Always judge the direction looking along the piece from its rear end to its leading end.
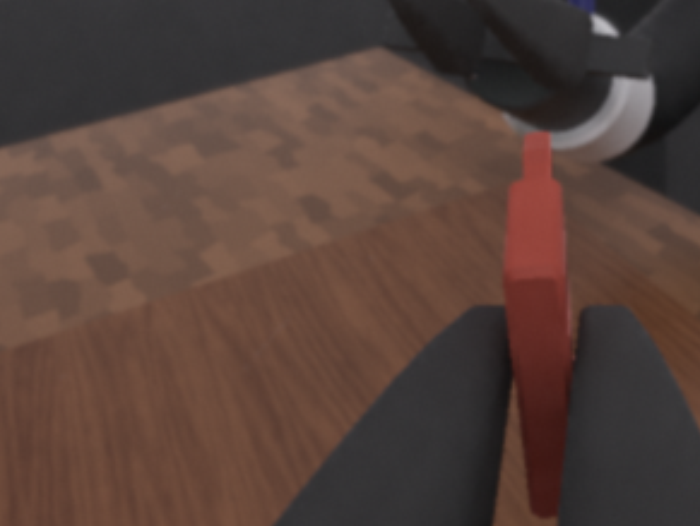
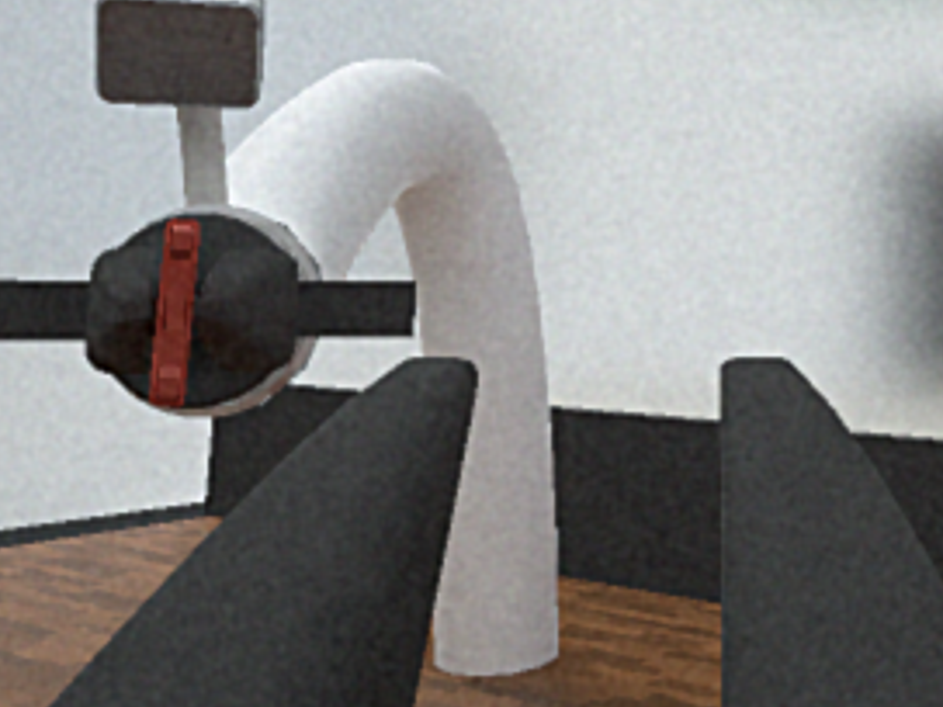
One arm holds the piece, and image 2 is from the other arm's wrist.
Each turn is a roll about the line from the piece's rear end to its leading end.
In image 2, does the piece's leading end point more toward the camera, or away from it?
toward
